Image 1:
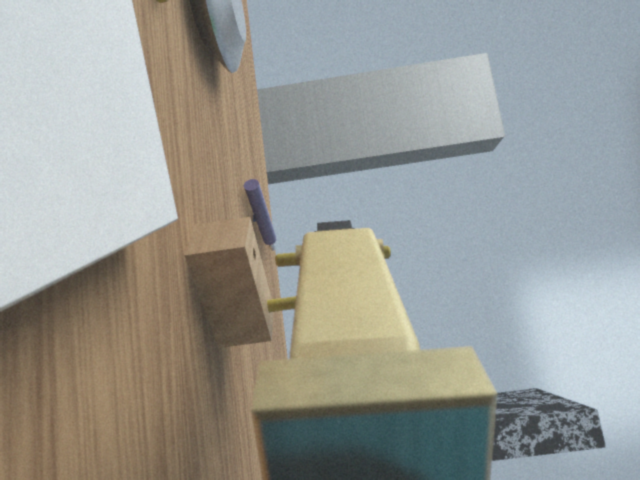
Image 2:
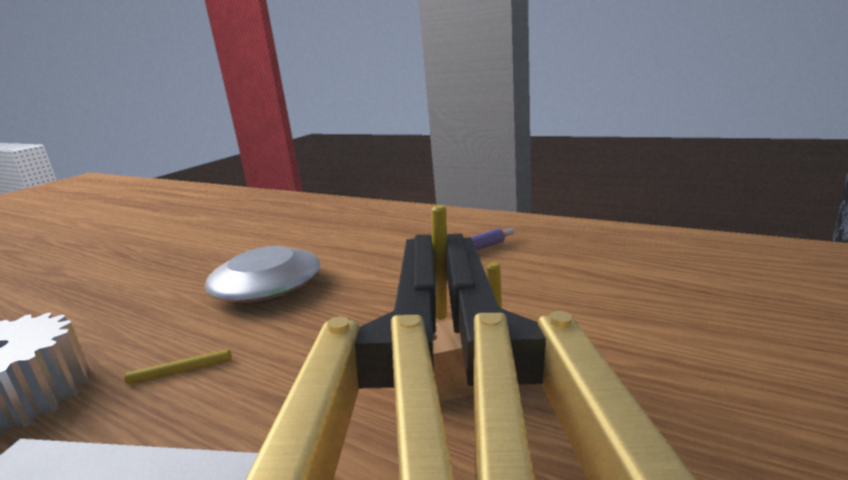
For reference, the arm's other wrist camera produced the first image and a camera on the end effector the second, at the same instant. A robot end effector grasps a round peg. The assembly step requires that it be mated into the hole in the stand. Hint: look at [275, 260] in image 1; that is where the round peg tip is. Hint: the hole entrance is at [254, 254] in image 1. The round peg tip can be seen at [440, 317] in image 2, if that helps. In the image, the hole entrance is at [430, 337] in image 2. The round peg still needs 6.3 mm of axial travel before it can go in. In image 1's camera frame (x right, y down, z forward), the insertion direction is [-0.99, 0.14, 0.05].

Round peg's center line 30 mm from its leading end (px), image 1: [365, 253]
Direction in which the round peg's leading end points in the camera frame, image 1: [-1.00, 0.08, 0.02]
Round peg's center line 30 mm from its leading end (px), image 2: [439, 232]
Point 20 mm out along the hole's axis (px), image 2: [425, 283]
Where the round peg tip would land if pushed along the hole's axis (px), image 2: [441, 334]
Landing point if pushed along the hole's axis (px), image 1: [257, 263]
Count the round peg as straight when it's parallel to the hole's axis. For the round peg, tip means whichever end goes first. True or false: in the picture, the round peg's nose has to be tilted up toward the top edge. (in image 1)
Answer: False
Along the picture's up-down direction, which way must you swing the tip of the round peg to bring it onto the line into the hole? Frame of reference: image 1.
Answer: Downward
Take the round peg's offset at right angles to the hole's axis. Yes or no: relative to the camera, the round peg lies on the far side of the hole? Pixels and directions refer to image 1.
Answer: Yes
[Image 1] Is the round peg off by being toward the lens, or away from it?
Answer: Away from the lens, 2.8 mm.
